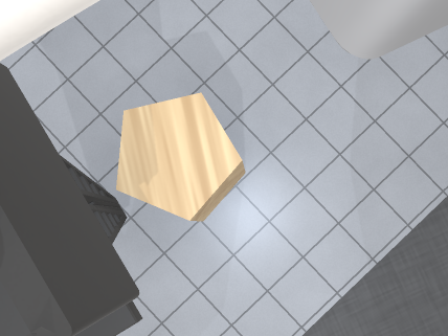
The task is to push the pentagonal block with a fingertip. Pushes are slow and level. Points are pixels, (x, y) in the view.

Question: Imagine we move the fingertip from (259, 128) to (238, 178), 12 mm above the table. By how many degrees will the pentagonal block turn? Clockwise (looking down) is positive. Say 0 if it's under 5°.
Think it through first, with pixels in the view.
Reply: In the view, it goes mostly down.
The center of mass is at (183, 162).
The push's line passes right of the center of mass.
Pushing down, right of the center of mass, turns it clockwise.
Answer: 16
